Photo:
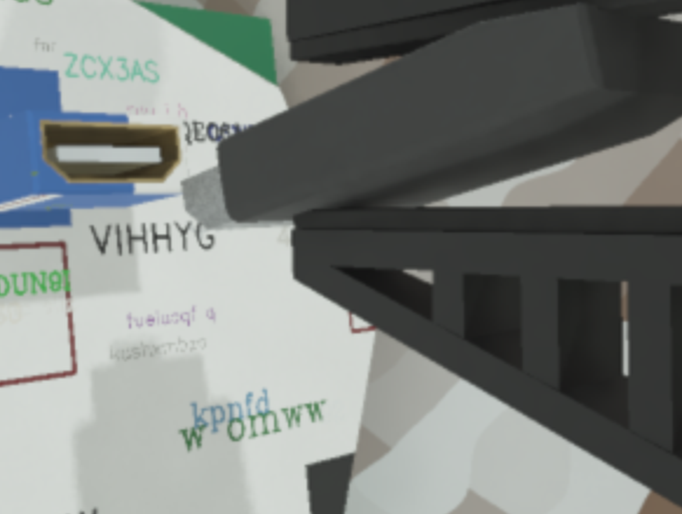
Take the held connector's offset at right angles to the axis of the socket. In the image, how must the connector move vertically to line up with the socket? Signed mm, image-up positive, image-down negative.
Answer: +7.5 mm

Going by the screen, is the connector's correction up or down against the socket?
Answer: The correction is up on the screen.

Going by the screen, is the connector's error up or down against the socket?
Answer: The error is down on the screen.

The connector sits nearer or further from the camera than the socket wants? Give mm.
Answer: Further, 6.7 mm.

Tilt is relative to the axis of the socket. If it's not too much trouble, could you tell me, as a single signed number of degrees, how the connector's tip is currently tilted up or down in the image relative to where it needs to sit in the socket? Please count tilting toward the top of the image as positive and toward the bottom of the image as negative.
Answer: -5.9°
